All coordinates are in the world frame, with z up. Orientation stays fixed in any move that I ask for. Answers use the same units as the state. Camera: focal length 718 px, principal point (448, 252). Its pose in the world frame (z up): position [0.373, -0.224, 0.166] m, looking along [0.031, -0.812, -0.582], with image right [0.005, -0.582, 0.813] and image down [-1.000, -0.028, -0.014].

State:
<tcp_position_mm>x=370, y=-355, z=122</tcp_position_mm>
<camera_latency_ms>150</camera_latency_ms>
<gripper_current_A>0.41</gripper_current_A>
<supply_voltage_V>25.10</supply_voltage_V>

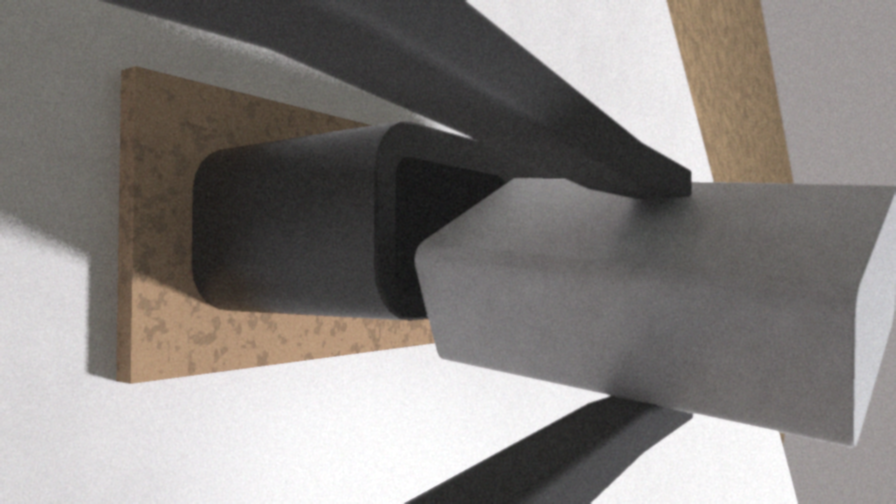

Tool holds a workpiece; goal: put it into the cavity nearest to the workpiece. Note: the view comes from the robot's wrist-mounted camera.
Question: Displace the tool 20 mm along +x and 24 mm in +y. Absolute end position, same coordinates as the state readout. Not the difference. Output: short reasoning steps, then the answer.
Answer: Now at x=370, y=-355, z=122
Move by x=20, y=24, z=0
x: 370 + 20 = 390
y: -355 + 24 = -331
z: 122 + 0 = 122
So: x=390, y=-331, z=122
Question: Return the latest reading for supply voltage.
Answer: 25.10 V
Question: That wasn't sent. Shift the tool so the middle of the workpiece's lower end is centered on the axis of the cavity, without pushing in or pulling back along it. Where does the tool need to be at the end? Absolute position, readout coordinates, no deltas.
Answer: x=377, y=-354, z=122
